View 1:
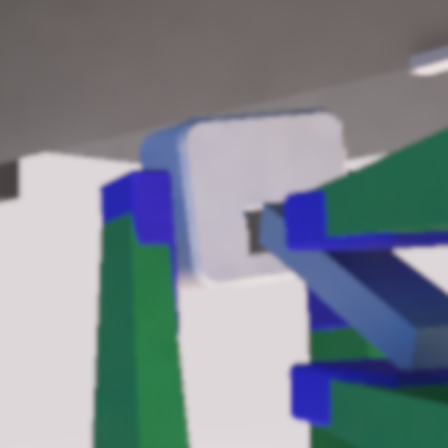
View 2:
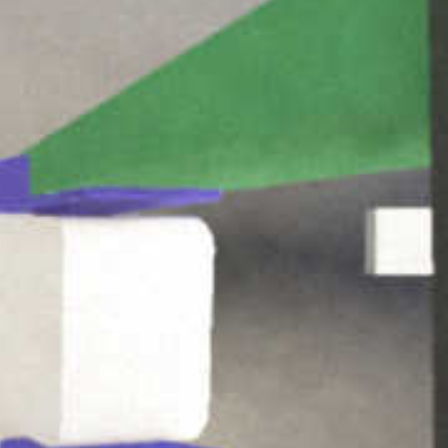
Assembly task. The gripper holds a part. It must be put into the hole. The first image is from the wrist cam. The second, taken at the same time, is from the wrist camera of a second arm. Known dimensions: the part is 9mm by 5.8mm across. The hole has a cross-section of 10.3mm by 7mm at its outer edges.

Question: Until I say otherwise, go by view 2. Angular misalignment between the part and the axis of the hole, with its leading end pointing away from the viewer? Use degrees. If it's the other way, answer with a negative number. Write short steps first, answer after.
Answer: Leading end at (371, 241)
10 mm back along its center line: (442, 241)
If it were straight, that would be at (428, 241)
The difference has a component of 18.2 px toward the viewer
At about 4.81 px/mm, that's 18.2 / 4.81 = 3.8 mm
Its back end leans asin(3.8 / 10) = 22° that way, so its leading end points away from the viewer
So: 22

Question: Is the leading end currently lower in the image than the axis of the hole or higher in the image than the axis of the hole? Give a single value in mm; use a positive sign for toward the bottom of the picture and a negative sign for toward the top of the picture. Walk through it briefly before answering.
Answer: Leading end at (371, 241), hole at (180, 327)
Gap along the axis ≈ 30.7 mm
Pushed straight in, it lands at (180, 241)
Its miss has a component of 86.0 px toward the top of the picture
Scale that way ≈ 7.52 px/mm
Offset = 86.0 / 7.52 = 11.4 mm
So: -11.4
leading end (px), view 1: (291, 220)
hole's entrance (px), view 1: (277, 228)
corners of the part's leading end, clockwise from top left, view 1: (262, 202), (323, 198), (319, 238), (259, 243)
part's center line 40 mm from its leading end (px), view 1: (439, 341)
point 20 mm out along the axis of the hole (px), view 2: (307, 323)
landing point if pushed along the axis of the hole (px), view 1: (210, 230)

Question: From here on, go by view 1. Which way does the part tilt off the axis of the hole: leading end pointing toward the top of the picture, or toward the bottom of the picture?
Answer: up

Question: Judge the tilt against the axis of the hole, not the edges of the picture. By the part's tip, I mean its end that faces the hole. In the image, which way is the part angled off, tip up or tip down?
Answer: Tip up

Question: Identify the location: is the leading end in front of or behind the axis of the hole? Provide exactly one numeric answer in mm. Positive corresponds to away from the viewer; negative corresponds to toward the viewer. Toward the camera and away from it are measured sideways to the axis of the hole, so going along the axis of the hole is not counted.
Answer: -11.4
